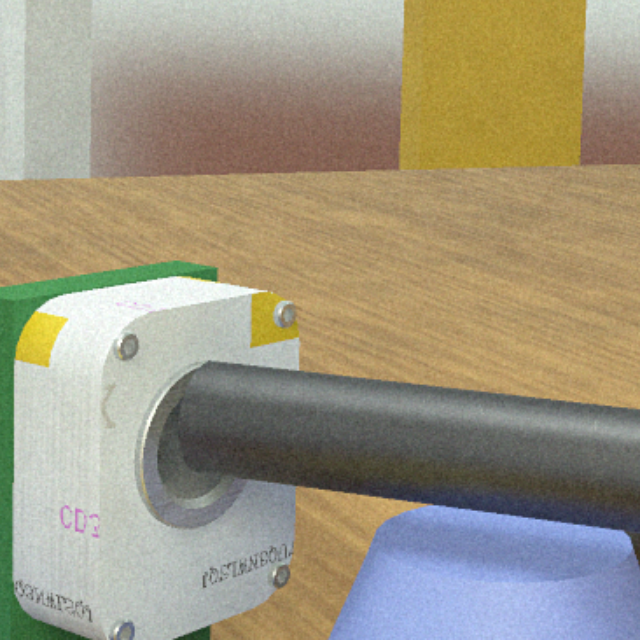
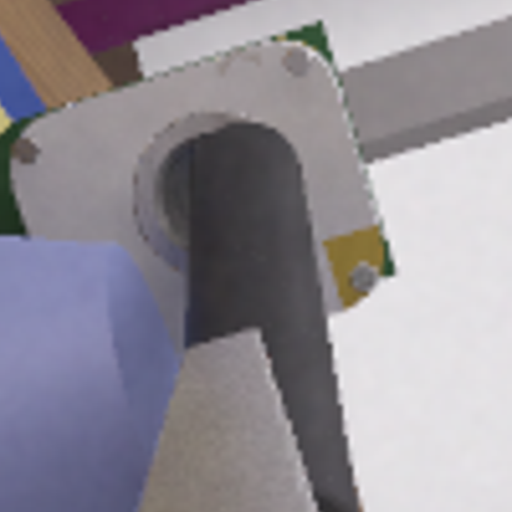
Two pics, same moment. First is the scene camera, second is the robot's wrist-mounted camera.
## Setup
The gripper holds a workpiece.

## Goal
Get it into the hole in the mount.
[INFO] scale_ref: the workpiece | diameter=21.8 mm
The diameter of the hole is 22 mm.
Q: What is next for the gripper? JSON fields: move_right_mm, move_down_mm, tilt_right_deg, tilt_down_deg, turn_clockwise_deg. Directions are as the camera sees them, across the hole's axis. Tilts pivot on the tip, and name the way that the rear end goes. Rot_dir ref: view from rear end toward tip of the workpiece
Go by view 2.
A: {"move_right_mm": -5.9, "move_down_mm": 4.6, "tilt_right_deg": -5, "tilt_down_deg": -15, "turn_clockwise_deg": 0}
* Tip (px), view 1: [206, 416]
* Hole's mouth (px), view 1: [203, 445]
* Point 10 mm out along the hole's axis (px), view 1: [240, 455]
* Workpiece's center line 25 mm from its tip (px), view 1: [322, 431]
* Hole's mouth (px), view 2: [216, 197]
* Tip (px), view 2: [245, 175]
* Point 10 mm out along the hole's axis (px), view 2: [211, 203]
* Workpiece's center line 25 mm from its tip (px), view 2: [248, 227]
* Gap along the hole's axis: 3.1 mm
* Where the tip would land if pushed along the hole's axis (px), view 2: [246, 173]
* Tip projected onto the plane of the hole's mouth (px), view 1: [195, 413]

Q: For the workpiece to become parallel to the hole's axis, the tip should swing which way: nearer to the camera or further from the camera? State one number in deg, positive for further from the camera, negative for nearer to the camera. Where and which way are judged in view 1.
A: 14.8
